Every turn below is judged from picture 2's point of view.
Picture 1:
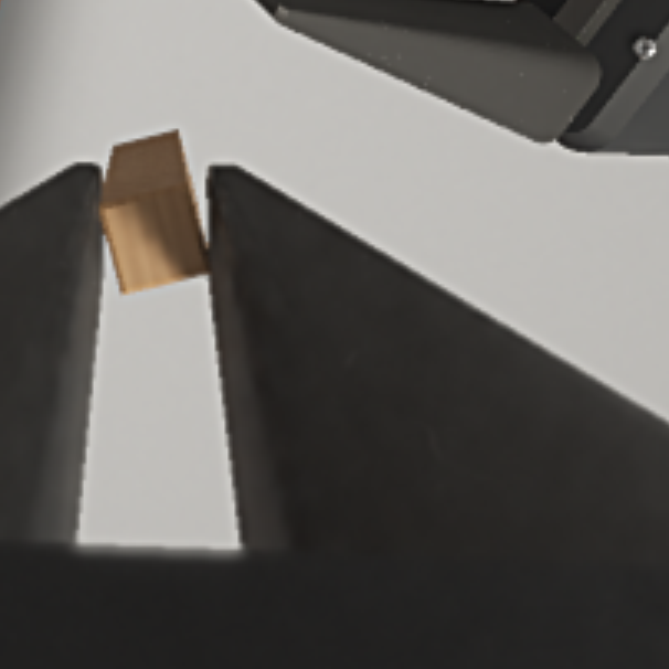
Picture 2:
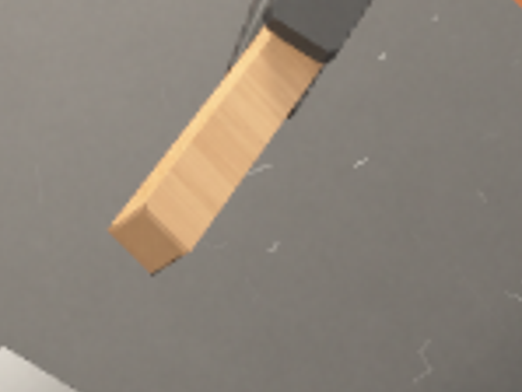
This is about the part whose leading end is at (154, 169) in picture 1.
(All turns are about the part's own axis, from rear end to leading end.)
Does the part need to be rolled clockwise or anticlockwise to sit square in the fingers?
Anticlockwise

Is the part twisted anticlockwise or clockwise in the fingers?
Clockwise

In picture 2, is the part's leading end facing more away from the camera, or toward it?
Toward
